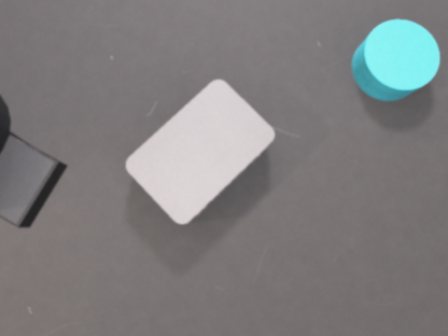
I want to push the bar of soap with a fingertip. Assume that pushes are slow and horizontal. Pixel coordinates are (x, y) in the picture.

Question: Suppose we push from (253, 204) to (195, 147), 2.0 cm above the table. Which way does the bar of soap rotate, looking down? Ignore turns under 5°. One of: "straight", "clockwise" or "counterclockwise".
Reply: straight
